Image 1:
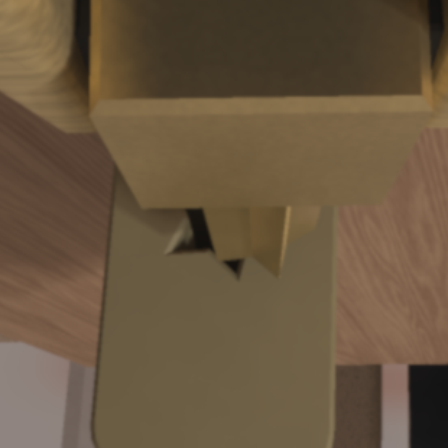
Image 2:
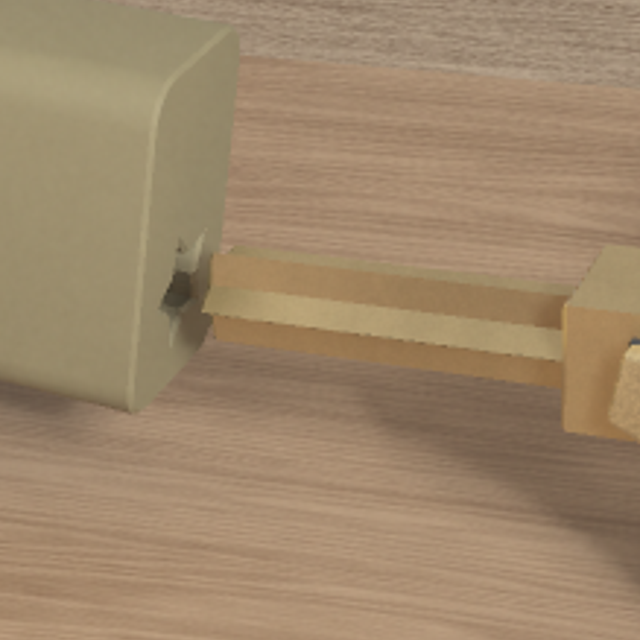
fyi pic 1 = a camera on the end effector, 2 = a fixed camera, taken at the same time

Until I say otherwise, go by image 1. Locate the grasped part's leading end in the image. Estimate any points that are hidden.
[261, 230]

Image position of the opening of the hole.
[220, 218]

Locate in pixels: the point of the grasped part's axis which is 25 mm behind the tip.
[261, 200]

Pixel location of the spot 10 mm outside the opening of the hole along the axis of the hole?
[218, 202]

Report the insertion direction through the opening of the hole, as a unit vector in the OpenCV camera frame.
[0.00, 0.27, 0.96]

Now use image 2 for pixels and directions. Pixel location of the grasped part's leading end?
[215, 289]

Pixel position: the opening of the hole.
[181, 286]

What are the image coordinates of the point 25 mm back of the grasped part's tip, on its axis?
[330, 304]

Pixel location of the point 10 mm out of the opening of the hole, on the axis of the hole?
[225, 296]

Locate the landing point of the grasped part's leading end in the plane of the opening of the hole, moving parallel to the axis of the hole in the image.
[168, 278]

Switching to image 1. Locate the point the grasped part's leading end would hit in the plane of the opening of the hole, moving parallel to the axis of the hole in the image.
[261, 246]

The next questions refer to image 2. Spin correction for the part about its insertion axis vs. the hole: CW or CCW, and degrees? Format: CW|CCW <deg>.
CW 3

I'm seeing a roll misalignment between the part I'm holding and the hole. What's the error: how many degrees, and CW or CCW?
3° CCW

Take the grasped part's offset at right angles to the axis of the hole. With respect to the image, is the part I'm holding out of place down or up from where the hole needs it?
up

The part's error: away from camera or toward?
Toward the camera.

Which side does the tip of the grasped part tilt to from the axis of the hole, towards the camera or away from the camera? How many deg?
3 degrees away

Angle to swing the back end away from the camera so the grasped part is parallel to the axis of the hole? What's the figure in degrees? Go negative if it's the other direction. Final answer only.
3

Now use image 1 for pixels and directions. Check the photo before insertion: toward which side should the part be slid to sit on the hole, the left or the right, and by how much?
The left, 8 mm

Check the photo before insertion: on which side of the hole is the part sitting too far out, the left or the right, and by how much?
The right, 8 mm

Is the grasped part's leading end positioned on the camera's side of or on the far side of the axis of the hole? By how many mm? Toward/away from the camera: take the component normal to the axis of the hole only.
7 mm to the camera's side

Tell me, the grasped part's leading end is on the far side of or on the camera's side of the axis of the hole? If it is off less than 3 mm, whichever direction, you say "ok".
camera's side
